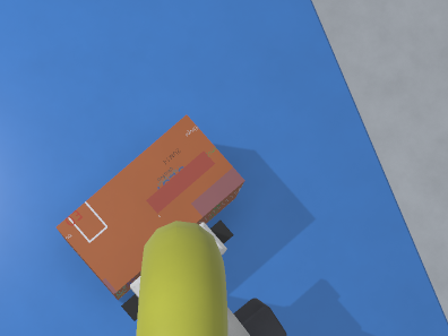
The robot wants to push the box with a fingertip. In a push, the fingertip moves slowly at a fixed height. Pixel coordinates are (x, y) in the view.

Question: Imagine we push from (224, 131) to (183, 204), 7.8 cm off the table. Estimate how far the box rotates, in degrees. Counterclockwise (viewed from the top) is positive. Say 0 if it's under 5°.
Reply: -13
